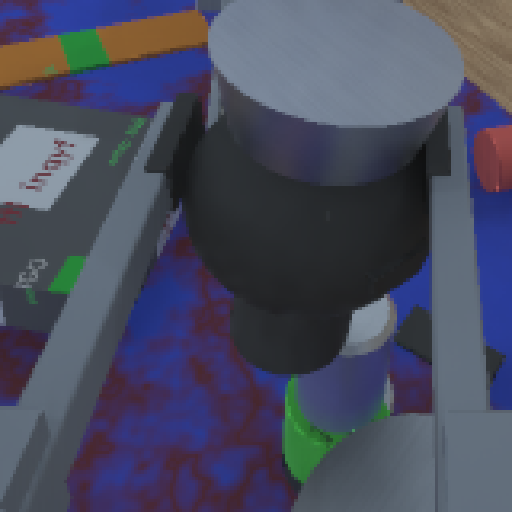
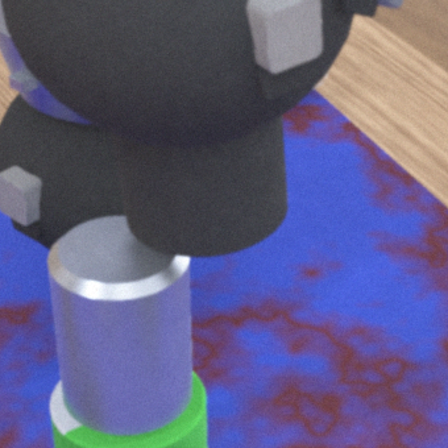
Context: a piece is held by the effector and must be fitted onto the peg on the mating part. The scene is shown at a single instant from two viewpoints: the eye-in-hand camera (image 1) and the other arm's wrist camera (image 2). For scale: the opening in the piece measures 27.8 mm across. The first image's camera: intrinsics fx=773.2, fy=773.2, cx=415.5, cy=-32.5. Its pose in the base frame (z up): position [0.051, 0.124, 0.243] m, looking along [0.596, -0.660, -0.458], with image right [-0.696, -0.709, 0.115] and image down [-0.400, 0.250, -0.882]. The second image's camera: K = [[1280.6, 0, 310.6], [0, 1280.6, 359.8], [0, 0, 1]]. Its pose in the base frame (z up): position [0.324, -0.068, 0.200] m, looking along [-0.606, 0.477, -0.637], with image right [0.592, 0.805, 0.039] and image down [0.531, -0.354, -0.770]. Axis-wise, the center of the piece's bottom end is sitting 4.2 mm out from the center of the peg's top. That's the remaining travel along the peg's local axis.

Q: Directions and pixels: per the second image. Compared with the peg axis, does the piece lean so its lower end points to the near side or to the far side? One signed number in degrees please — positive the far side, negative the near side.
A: 1
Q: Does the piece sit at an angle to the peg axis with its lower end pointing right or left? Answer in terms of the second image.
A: right
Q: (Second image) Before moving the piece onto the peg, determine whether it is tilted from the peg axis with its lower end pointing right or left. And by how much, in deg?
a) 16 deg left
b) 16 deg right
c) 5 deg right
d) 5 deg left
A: c
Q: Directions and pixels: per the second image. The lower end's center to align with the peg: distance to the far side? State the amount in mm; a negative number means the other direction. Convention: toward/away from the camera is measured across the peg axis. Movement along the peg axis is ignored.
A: -5.3
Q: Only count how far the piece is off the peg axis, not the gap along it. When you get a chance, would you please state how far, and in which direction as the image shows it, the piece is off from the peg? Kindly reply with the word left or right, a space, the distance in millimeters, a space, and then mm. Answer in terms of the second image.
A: right 16.6 mm
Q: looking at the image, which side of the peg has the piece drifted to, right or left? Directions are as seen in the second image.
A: right
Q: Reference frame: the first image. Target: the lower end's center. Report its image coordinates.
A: (290,323)
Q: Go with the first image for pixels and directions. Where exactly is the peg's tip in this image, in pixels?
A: (349,307)
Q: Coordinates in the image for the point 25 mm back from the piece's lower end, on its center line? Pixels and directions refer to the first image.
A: (302,251)
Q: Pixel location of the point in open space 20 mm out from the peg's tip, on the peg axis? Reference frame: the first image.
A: (355,254)
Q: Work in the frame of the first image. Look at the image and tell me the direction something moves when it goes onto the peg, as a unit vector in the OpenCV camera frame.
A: [-0.12, 0.88, 0.46]
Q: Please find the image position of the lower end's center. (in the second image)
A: (207,210)
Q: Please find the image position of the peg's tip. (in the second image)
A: (118,248)
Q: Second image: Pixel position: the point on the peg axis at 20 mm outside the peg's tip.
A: (111,153)
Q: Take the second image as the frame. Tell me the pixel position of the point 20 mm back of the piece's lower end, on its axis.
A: (196,115)
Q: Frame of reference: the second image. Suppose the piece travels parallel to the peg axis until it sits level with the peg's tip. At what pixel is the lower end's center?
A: (207,229)
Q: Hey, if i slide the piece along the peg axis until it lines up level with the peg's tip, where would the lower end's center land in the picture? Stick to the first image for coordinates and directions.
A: (289,334)
